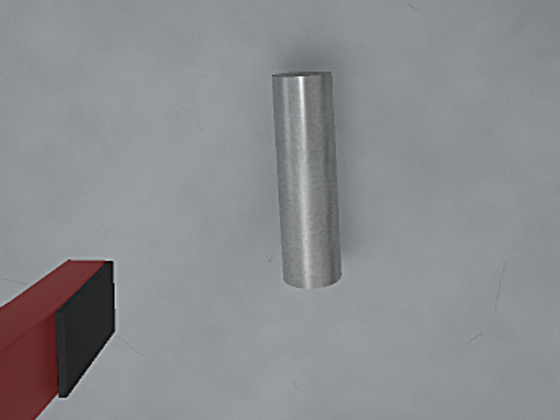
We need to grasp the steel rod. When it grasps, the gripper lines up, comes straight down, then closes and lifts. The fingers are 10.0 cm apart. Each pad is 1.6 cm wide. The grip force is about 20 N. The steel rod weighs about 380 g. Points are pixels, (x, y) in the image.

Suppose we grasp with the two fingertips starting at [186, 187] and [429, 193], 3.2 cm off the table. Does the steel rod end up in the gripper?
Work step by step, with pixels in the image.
Way in: clear.
Between the pads: nothing. They close 0.5 cm short of it.
Answer: No.
